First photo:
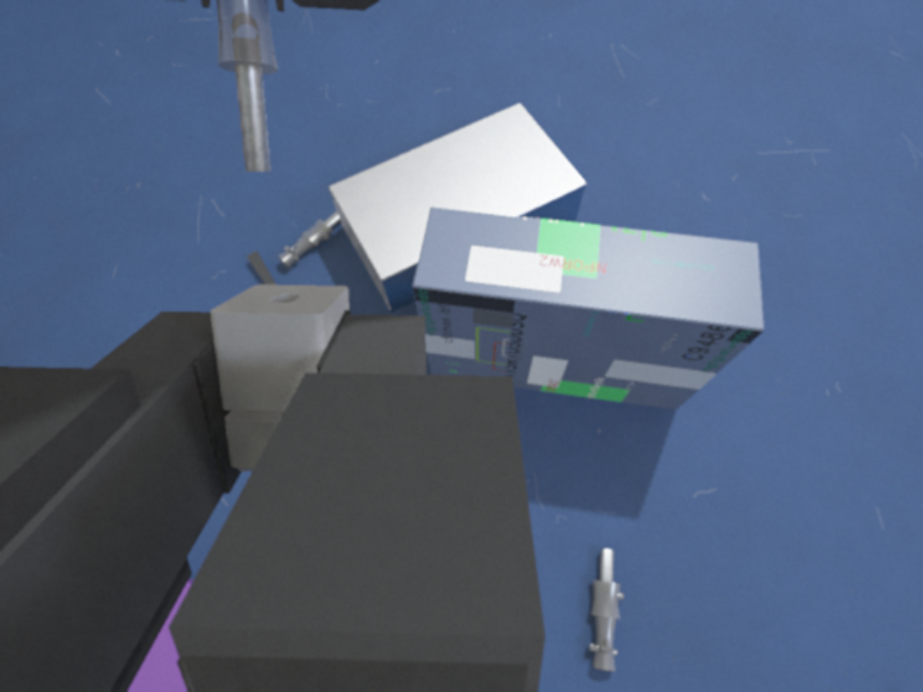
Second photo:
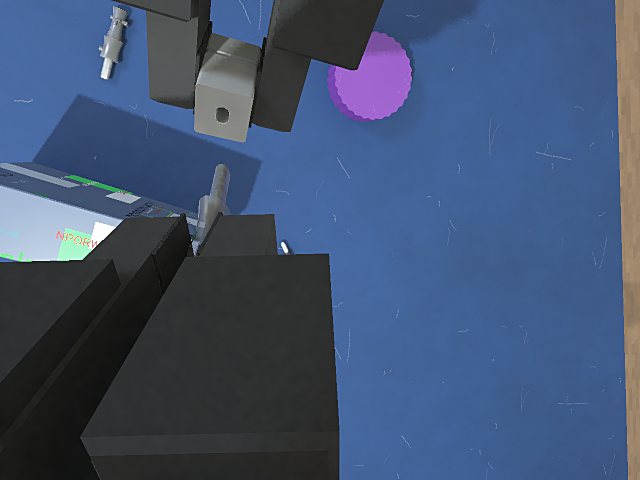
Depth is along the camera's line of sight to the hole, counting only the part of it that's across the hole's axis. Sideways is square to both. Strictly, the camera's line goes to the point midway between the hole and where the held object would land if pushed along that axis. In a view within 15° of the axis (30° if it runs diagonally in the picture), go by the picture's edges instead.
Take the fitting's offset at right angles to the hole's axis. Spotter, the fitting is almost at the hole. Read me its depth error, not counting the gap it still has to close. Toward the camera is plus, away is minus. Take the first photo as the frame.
-3.2 mm

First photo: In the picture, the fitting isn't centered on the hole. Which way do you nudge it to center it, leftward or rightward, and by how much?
Rightward, 2.0 mm
